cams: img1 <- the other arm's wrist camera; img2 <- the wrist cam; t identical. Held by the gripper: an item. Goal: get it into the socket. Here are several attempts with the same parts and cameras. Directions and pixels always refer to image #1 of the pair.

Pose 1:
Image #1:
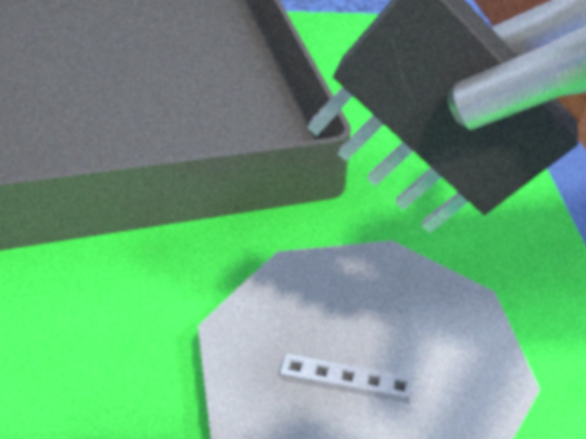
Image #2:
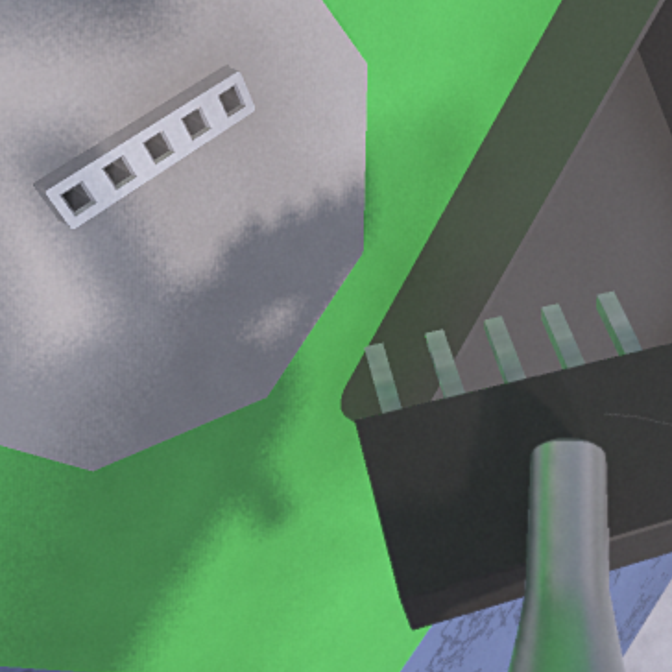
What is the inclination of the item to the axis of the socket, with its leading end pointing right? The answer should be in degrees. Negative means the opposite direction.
-33.9
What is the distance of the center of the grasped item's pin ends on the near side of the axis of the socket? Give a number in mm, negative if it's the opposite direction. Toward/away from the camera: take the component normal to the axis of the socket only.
2.4
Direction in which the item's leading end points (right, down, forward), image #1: [-0.65, 0.44, 0.62]

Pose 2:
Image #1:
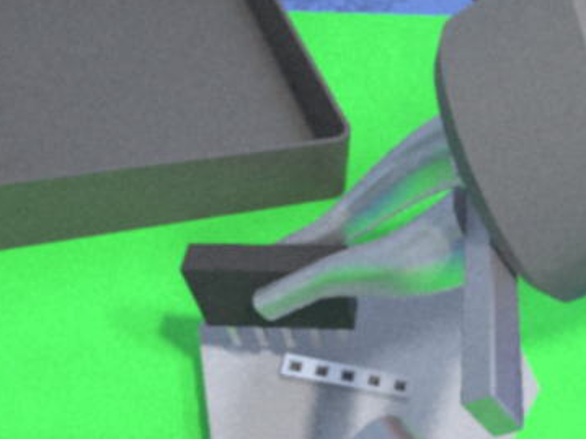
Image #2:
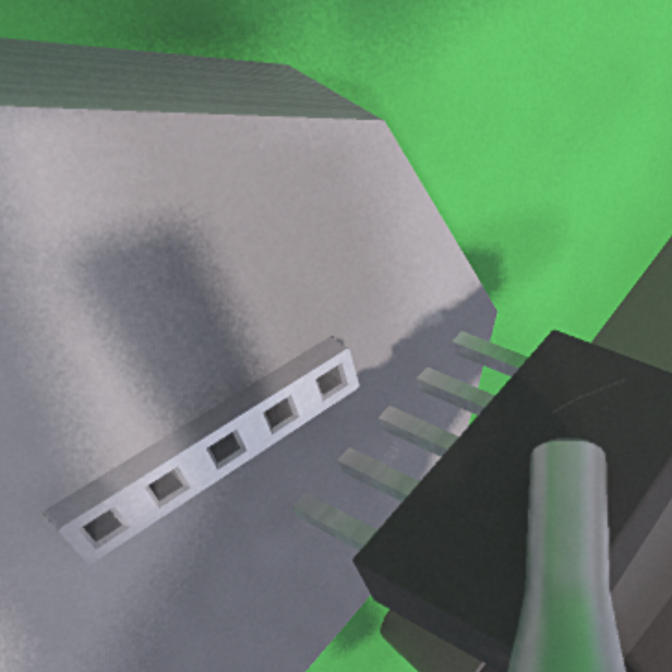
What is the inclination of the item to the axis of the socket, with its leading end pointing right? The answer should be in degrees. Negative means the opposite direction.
11.5
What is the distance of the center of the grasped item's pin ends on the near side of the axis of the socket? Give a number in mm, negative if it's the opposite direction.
-3.5
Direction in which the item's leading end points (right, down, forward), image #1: [0.09, 0.57, 0.82]
